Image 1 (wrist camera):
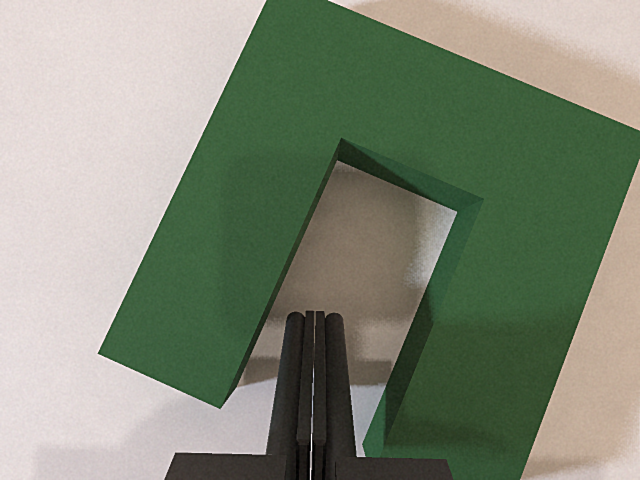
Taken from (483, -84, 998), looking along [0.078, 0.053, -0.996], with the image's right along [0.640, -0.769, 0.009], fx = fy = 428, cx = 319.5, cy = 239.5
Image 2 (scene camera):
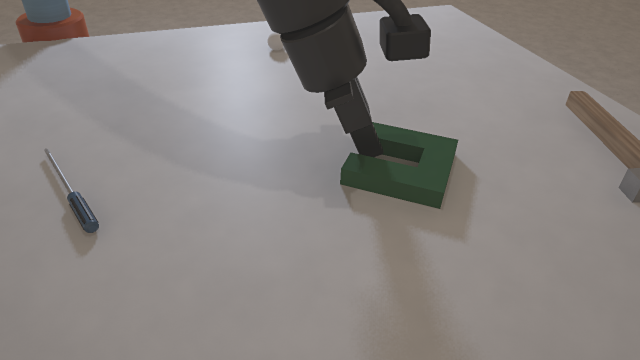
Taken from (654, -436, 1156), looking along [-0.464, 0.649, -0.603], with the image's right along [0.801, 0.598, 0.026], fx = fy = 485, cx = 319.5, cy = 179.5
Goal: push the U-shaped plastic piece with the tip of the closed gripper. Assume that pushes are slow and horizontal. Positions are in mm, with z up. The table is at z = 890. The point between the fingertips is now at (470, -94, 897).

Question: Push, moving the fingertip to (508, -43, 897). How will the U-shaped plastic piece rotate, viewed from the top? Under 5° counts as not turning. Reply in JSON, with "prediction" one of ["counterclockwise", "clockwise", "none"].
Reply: {"prediction": "clockwise"}

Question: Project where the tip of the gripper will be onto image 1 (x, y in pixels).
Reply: (255, 95)
